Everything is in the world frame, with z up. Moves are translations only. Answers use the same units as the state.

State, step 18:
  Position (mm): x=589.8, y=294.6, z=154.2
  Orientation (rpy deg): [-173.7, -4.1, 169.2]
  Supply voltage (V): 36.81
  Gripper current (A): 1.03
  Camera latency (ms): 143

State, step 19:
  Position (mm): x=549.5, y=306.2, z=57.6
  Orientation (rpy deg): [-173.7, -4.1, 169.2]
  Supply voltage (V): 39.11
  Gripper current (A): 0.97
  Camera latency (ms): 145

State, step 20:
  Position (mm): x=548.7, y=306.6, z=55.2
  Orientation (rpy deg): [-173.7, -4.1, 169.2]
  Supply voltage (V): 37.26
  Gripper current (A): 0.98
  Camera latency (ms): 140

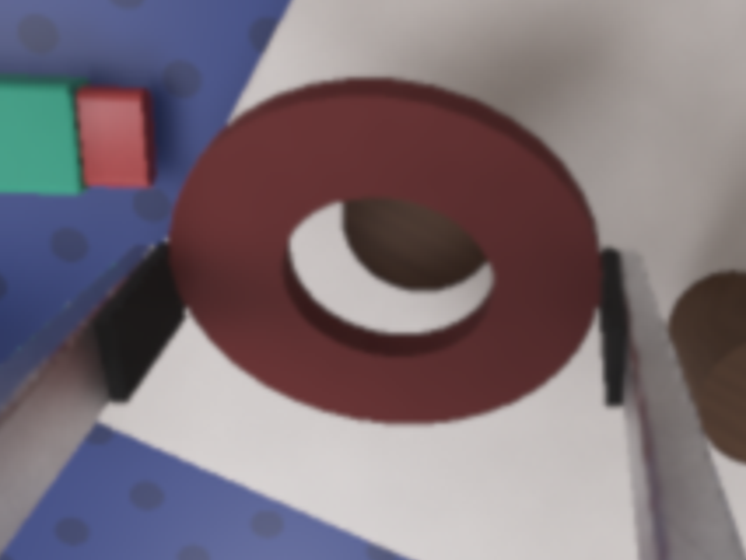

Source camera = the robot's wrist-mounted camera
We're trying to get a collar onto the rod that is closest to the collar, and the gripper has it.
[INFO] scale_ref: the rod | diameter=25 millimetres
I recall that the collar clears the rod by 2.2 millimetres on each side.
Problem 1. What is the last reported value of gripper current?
0.98 A
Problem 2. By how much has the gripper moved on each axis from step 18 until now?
x=-41.1, y=12.0, z=-99.0
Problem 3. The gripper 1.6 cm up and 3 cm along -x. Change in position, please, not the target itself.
x=-30.0, y=0.0, z=16.0
